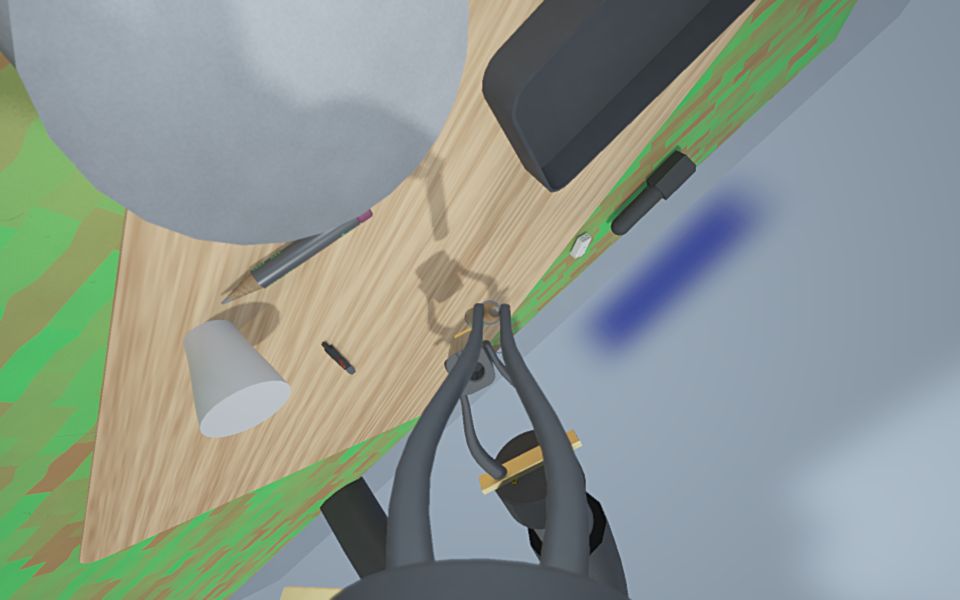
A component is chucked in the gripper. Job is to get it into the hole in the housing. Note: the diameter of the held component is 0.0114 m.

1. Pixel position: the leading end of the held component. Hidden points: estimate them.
(473, 317)

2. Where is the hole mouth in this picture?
(474, 371)

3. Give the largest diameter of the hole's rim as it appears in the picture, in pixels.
20 px

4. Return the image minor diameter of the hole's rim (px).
19 px

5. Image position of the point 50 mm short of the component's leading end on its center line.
(484, 313)

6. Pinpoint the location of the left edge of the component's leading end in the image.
(465, 317)

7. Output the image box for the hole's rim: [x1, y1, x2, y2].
[464, 361, 484, 380]

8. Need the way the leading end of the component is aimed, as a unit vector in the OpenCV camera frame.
[-0.13, 0.07, 0.99]

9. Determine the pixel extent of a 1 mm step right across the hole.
1.6

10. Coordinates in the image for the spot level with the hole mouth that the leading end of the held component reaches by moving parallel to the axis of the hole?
(473, 317)

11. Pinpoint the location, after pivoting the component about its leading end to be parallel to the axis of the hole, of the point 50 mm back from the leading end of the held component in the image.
(474, 330)

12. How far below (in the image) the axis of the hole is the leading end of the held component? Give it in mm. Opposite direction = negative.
-33.8

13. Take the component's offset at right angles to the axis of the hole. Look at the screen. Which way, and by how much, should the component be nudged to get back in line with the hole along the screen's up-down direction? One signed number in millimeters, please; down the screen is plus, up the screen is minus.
+33.8 mm

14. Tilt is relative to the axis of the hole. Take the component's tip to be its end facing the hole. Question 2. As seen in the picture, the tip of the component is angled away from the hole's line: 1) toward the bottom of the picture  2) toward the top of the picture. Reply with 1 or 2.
1

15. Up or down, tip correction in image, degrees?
Up 9°

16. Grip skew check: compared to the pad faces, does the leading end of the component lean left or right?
Left

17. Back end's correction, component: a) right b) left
b

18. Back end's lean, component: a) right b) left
a
